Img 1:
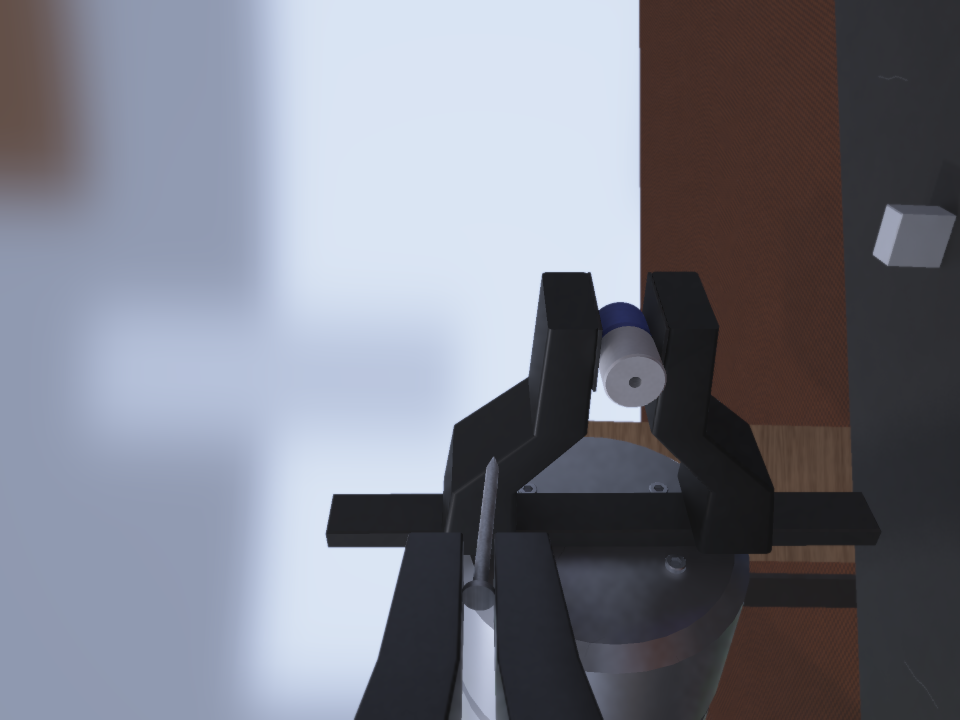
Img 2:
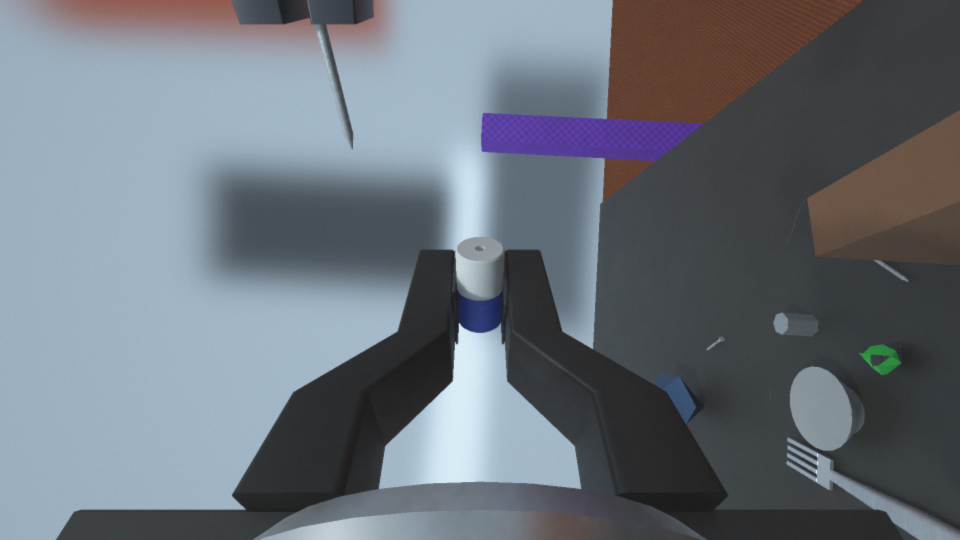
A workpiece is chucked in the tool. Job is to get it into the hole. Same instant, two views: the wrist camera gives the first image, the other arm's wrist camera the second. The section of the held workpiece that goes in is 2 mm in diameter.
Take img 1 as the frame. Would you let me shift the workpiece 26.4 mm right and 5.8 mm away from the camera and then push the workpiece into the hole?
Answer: No. Swing the workpiece's back end 5° right, pivoting on its leading end. Then make that move, and slide it straight in.
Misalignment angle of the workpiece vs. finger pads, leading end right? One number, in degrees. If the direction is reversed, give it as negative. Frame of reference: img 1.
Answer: 5
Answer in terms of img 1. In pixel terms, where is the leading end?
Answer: [494, 457]
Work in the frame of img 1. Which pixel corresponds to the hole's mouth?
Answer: [635, 382]
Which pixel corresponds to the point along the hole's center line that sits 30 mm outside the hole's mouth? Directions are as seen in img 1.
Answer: [666, 482]
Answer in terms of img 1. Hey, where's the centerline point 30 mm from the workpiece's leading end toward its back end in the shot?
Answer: [478, 594]
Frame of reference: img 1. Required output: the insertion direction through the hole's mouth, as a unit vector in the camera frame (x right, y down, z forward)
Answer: [0.00, -0.50, 0.87]
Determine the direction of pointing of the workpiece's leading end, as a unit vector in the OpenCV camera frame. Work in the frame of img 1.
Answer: [0.08, -0.49, 0.87]
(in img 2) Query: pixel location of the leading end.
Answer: [352, 149]
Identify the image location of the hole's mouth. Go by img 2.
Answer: [480, 248]
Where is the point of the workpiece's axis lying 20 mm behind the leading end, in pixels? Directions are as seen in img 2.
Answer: [324, 42]
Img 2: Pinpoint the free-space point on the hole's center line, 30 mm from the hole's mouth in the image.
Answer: [480, 122]
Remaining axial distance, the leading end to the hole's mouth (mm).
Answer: 24.2 mm
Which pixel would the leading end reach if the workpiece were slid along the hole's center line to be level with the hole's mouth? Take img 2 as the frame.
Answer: [369, 246]
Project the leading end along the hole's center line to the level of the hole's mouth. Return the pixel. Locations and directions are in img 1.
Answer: [491, 379]
